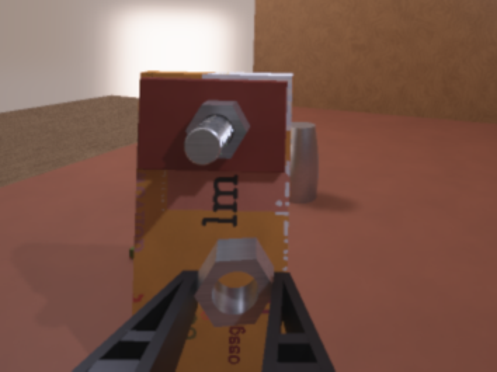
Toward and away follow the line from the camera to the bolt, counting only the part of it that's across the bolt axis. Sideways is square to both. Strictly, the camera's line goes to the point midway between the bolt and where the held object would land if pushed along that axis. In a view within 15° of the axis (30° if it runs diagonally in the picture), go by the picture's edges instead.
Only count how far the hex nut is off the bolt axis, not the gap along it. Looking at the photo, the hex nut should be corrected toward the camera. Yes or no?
Yes

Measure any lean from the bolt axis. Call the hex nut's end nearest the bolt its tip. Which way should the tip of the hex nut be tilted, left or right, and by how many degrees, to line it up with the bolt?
Right, 9 degrees

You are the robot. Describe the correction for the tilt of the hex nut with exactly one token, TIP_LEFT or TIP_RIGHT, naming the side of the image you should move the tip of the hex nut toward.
TIP_RIGHT

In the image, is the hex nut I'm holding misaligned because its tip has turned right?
No

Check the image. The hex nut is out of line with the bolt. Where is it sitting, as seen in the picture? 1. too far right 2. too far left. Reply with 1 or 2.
1

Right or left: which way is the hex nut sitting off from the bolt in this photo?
right
